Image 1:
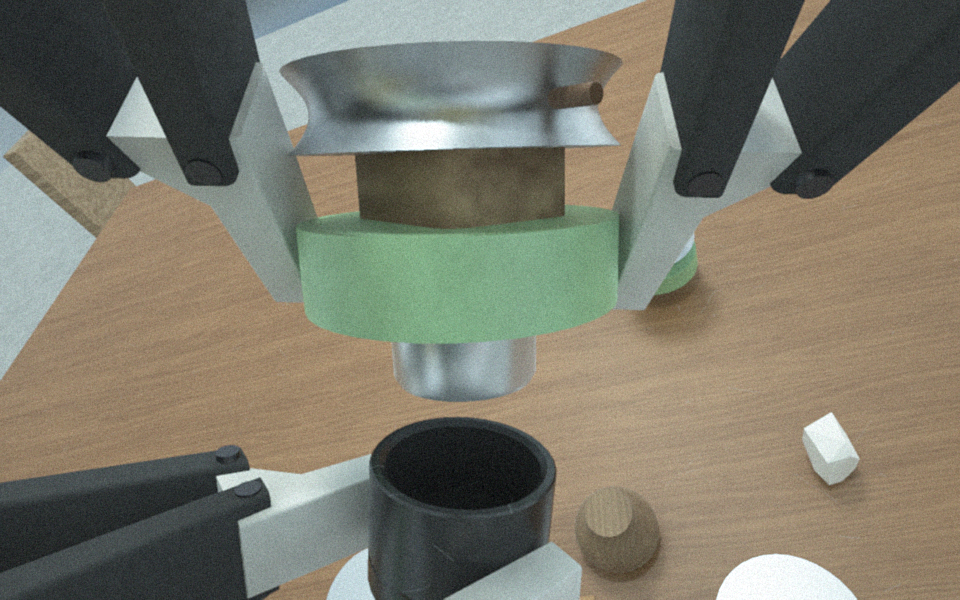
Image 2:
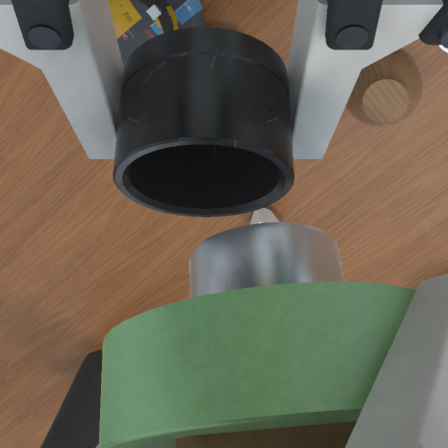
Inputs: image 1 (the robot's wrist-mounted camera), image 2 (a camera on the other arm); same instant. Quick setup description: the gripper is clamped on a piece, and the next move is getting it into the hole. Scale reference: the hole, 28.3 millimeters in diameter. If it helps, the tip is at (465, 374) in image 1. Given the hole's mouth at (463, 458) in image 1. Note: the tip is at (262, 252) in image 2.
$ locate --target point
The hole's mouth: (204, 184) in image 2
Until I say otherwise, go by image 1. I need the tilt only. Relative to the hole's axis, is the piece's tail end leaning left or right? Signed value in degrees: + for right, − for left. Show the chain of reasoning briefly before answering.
Tip at (465, 374)
50 mm back along its center line: (454, 110)
If it were straight, that would be at (481, 110)
The difference has a component of 27.0 px left
At about 5.65 px/mm, that's 27.0 / 5.65 = 4.8 mm
Its tail end leans asin(4.8 / 50) = 6° that way, so its tip points right
Final answer: -6
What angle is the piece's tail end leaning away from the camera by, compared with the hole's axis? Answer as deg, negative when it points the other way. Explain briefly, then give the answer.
If it were straight, the piece would be seen about 67° from end-on
It's seen about 69° from end-on
Its tail end leans 69 - 67 = 2° away from the camera, so its tip points toward the camera
Final answer: 2
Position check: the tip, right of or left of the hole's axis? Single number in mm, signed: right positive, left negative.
-0.6
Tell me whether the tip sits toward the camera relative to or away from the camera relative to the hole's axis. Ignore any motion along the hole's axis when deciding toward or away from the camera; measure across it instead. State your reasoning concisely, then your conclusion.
Image 1: tip at (465, 374), hole at (463, 458)
Image 2: tip at (262, 252), hole at (204, 184)
Let g be the gap along the axis, d the offset away from image 1's camera, and s the offset to the right in image 1
s ≈ -0.6 mm
In image 1 it looks 16.1 mm out along the axis: 0.86 g + 0.51 d = 16.1
In image 2 it looks 11.3 mm across the axis (right is positive): 0.83 d - 0.56 s = 11.3
Solving: g = 10.9 mm, d = 13.2 mm
Final answer: Away
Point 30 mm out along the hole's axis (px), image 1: (473, 298)
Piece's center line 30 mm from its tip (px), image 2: (283, 427)
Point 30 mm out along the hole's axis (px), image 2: (201, 352)
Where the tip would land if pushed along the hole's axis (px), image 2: (260, 199)
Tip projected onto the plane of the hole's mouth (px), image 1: (462, 424)
